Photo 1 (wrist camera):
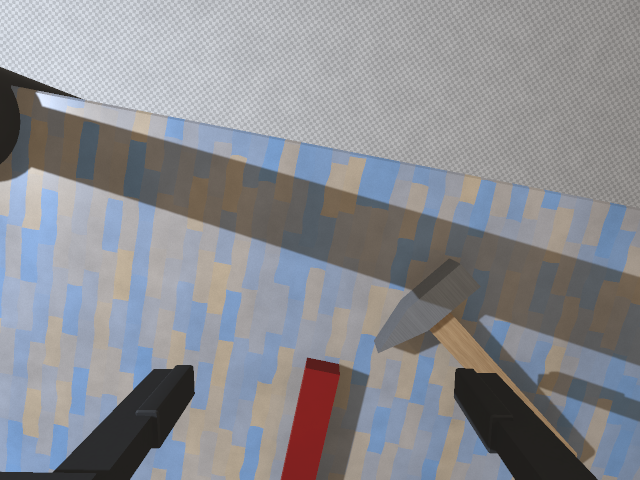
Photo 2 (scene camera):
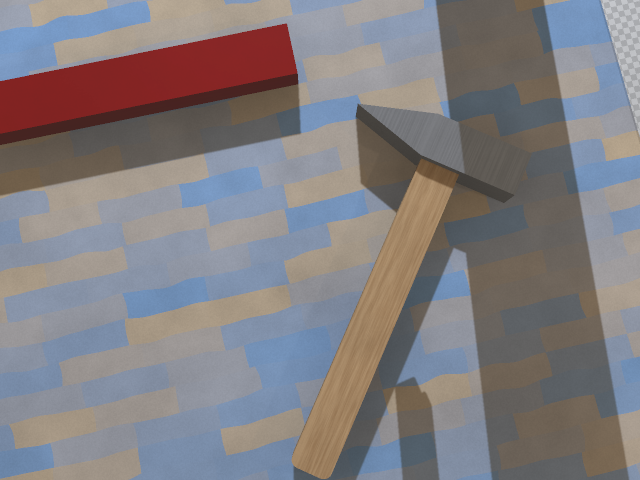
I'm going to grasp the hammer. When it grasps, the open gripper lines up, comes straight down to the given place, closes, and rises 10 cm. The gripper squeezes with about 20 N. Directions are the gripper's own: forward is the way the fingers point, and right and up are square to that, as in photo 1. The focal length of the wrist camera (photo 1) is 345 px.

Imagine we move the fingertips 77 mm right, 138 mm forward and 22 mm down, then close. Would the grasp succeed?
Yes
